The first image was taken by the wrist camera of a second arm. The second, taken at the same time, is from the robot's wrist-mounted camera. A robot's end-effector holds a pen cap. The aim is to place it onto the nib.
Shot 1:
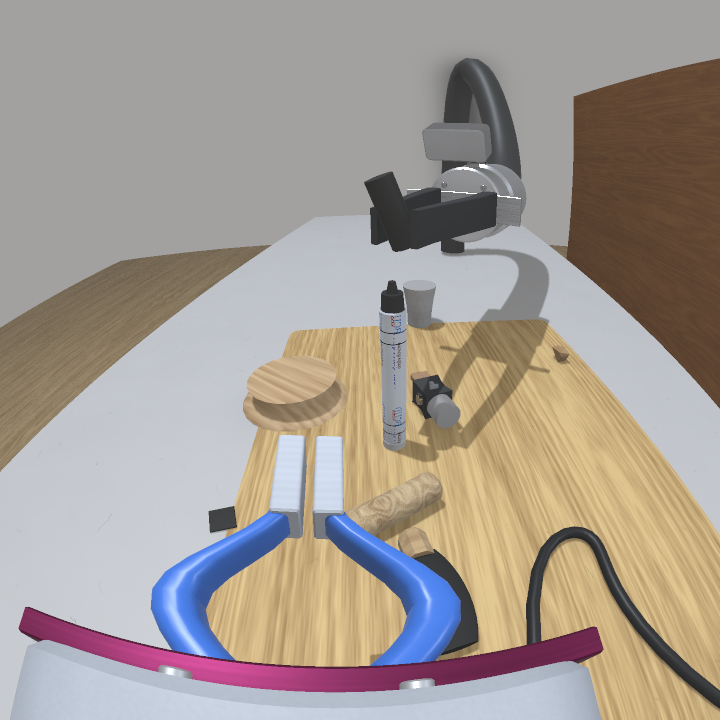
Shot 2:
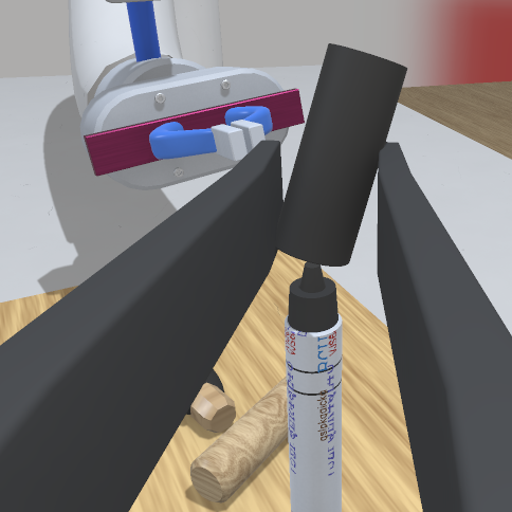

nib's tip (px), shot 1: [391, 281]
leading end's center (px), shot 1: [406, 245]
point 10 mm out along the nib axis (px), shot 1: [391, 263]
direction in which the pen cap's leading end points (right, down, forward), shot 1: [0.39, 0.79, 0.47]
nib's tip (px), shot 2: [312, 264]
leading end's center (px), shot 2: [311, 252]
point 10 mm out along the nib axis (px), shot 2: [311, 228]
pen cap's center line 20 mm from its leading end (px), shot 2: [337, 162]
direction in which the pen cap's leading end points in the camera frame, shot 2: [-0.29, 0.95, 0.13]
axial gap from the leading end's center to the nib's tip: 14.7 mm
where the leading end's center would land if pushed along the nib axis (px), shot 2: [312, 312]
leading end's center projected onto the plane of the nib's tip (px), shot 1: [406, 269]
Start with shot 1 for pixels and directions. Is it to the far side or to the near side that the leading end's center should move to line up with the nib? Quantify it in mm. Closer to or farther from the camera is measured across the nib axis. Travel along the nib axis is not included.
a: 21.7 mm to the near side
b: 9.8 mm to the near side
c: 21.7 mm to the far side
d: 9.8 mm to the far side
a
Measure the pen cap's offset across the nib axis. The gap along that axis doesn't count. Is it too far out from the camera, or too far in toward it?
Too far out from the camera, 21.7 mm.
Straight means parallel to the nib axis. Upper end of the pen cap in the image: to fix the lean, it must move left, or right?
right
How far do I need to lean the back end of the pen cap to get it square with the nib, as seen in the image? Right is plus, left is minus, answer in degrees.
19°
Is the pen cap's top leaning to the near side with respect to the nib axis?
yes
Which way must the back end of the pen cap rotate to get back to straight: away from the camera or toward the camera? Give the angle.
Away from the camera, 4°
